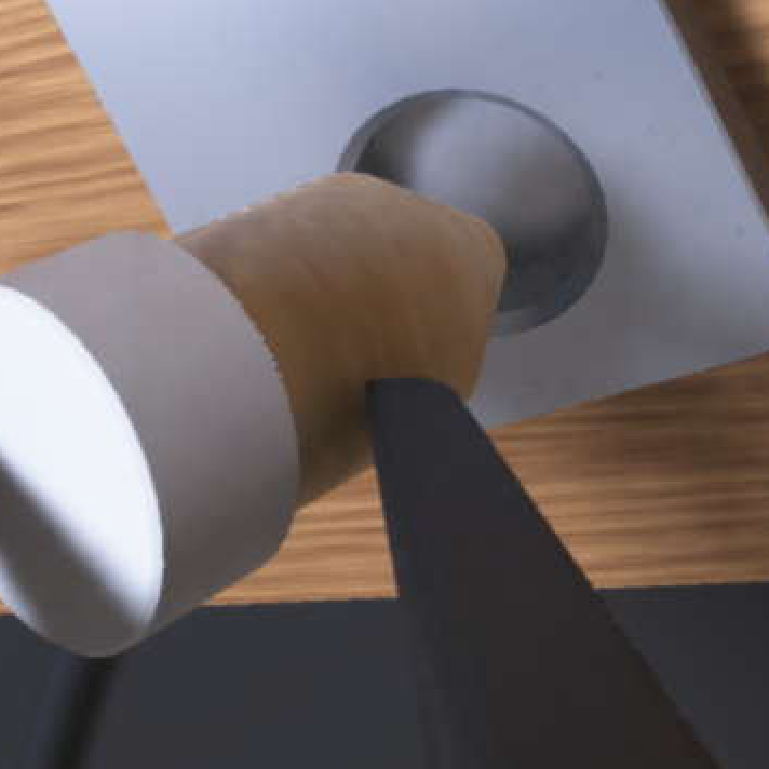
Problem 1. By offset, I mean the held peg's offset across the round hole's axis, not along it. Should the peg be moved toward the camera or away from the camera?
away from the camera
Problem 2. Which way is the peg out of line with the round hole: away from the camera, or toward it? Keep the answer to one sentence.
It is out of line toward the camera.
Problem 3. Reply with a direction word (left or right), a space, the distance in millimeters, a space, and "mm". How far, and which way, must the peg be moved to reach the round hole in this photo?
left 1.9 mm
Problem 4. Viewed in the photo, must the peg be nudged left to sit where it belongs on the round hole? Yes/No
Yes
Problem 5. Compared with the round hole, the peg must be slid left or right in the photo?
Left
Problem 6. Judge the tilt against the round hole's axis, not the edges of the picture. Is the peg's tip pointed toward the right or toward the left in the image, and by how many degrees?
Toward the right, 28°
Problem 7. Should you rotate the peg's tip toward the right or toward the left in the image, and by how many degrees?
Toward the left, 28°
